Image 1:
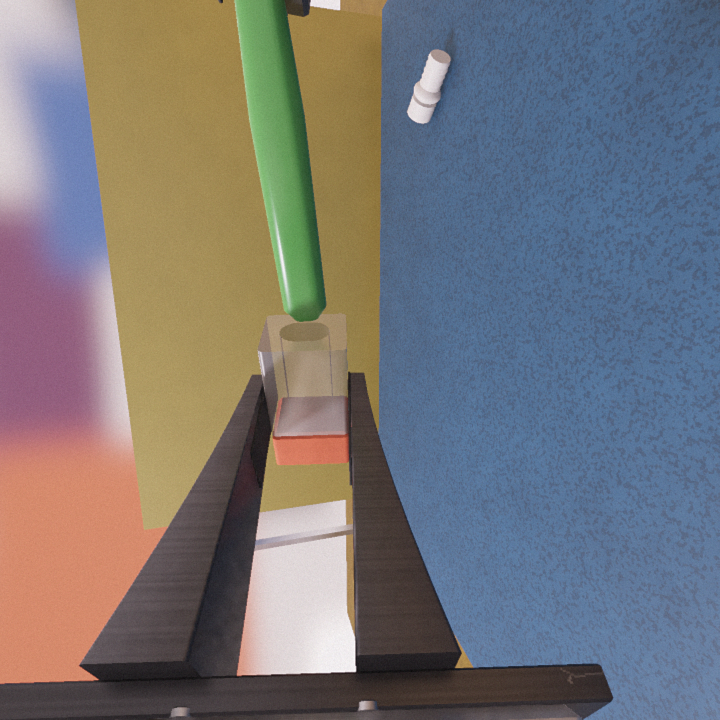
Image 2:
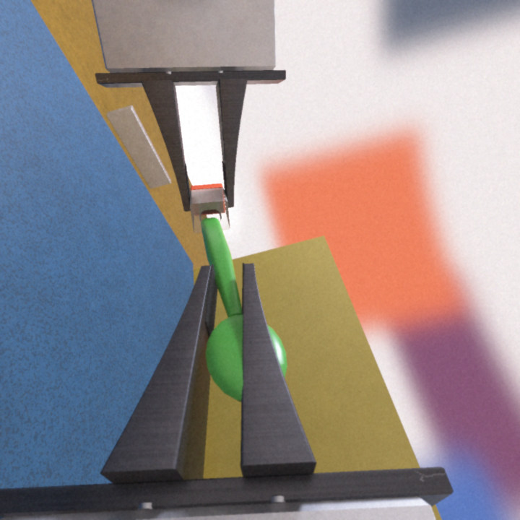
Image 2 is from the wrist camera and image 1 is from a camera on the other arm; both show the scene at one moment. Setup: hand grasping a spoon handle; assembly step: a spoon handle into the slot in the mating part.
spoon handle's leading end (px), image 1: [306, 317]
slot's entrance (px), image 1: [304, 331]
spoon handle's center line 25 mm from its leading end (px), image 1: [295, 243]
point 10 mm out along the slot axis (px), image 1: [301, 304]
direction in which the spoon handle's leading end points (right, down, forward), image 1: [0.06, 0.81, 0.59]
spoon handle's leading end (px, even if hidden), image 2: [209, 221]
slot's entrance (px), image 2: [210, 217]
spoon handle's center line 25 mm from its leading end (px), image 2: [213, 234]
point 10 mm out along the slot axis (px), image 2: [211, 222]
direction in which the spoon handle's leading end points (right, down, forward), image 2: [-0.23, -0.45, 0.86]
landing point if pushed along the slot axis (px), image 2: [209, 219]
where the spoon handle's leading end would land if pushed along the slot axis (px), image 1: [307, 328]
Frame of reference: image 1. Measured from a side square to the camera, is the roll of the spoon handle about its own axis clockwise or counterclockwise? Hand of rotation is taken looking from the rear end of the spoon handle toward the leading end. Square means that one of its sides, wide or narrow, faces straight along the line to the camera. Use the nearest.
clockwise
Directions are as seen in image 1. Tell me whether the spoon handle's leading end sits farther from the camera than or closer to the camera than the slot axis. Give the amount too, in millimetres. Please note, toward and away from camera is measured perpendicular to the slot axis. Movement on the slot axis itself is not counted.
2 mm farther
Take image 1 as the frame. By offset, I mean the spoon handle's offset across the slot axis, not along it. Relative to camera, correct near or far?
Near
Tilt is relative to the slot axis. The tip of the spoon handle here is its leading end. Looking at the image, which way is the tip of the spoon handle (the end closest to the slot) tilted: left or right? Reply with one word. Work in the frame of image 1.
right
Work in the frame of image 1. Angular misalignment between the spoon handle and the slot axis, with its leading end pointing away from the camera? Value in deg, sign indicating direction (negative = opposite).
1
